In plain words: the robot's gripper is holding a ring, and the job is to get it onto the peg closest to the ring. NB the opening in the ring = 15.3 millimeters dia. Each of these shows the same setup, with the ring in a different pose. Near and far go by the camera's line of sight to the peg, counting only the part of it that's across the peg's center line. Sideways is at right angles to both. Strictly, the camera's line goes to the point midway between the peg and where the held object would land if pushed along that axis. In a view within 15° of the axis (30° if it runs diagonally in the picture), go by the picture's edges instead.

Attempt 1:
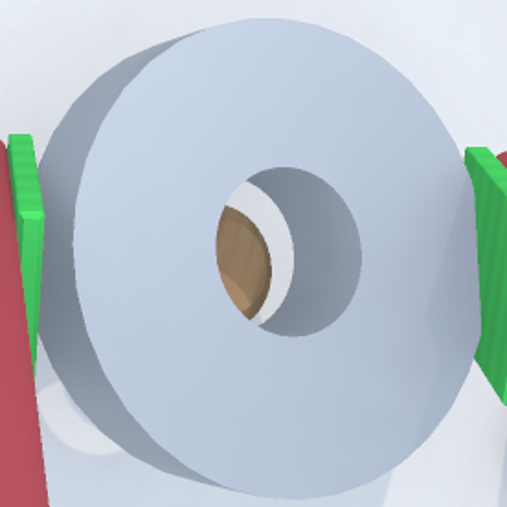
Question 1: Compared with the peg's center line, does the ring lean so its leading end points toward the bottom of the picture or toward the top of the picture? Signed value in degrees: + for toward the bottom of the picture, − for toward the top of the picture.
0

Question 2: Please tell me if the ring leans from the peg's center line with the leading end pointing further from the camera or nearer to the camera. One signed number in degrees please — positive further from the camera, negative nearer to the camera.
1

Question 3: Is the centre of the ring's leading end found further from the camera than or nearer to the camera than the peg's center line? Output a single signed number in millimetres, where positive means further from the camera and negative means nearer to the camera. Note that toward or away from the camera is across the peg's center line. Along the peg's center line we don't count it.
-1.0

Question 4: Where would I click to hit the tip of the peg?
(226, 266)

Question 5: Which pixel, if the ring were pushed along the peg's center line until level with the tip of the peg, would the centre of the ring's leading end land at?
(216, 254)

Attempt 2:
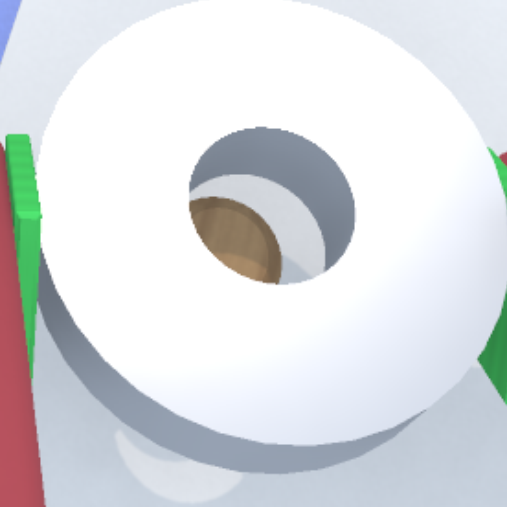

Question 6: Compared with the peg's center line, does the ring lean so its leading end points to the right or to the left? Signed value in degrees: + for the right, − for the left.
1

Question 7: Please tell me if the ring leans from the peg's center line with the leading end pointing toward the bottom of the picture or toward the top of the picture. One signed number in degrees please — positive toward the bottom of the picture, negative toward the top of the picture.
4

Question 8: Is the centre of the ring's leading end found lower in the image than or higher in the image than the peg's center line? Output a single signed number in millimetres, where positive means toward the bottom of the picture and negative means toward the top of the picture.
0.0

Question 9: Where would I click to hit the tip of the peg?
(222, 252)

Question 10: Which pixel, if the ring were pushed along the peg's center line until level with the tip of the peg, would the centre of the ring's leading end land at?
(242, 253)

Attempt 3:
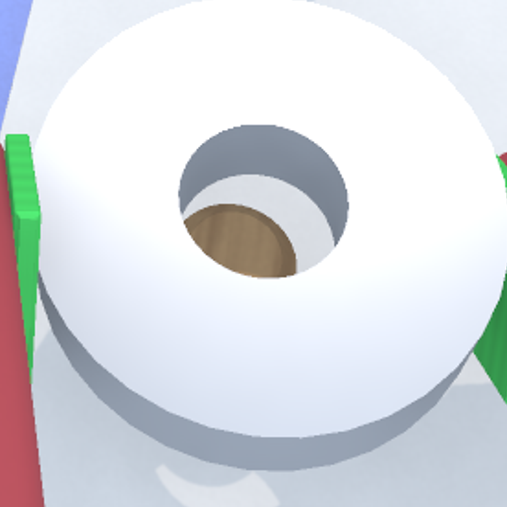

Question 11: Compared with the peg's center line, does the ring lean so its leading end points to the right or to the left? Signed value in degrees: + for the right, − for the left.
2

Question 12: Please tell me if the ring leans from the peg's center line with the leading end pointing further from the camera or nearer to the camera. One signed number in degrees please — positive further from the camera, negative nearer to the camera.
3

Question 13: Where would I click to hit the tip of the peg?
(234, 254)

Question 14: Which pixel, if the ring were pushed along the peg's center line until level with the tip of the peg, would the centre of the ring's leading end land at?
(252, 254)

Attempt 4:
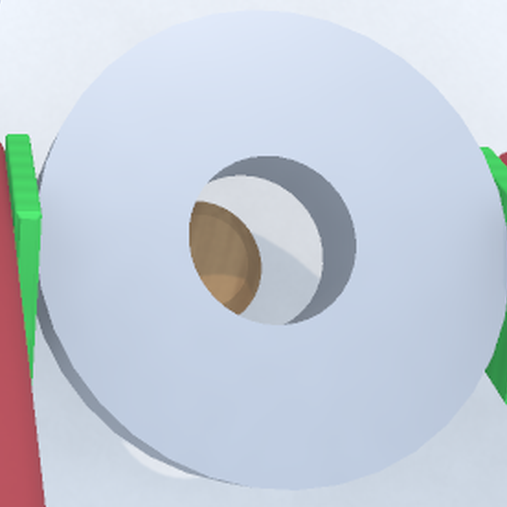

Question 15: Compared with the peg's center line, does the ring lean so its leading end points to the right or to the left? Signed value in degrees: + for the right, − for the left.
0

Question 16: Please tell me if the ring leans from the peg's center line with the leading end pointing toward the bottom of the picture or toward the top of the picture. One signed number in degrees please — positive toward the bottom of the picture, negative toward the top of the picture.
-3

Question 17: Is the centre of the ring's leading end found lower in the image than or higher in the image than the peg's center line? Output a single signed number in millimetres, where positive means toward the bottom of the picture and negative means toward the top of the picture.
-0.5

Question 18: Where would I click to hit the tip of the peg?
(201, 260)

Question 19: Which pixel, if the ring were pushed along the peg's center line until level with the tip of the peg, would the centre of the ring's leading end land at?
(241, 256)

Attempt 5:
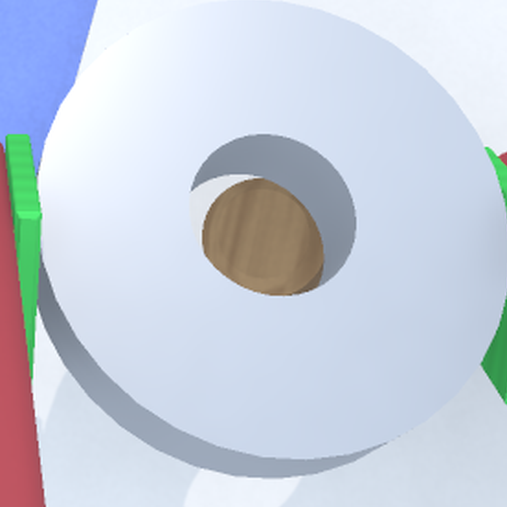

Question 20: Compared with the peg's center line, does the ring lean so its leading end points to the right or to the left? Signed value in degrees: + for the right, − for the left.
-15

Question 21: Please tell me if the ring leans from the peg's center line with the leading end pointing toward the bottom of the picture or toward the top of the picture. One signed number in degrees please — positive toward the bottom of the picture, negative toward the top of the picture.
2

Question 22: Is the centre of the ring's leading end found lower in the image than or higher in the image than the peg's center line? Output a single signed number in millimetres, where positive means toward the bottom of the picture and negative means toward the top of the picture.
3.0

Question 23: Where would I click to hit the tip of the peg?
(263, 233)

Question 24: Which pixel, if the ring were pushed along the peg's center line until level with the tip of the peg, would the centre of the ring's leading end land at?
(249, 262)

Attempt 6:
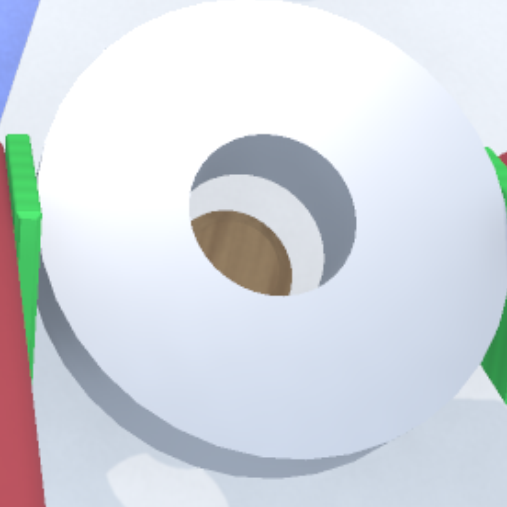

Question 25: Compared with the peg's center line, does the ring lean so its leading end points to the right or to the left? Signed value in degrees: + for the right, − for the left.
0

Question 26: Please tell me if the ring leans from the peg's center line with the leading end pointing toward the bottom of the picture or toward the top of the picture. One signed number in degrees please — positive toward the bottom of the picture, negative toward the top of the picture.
0

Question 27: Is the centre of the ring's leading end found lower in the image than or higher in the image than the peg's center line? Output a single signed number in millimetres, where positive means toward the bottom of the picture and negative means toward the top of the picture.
0.0

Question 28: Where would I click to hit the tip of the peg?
(233, 265)

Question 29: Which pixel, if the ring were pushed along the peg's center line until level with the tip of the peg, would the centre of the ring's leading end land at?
(233, 265)

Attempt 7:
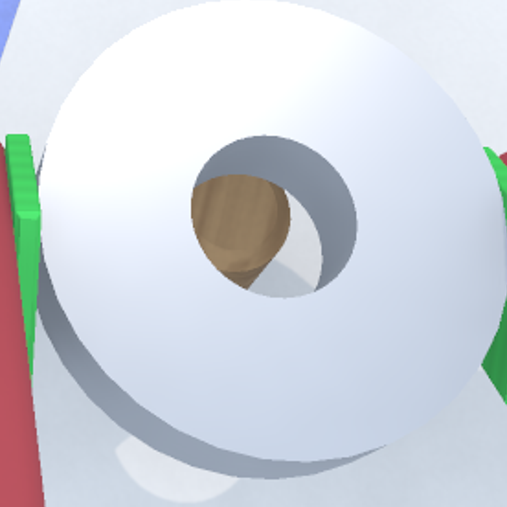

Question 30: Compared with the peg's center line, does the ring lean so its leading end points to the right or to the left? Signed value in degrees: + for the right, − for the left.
-1

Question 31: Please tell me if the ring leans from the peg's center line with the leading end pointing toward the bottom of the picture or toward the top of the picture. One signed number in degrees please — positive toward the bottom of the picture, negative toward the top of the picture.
0

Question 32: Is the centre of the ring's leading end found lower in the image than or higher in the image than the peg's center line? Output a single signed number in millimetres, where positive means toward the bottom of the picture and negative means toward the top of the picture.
5.1

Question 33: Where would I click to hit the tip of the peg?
(231, 205)

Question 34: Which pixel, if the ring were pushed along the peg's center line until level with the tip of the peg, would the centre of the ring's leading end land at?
(239, 255)
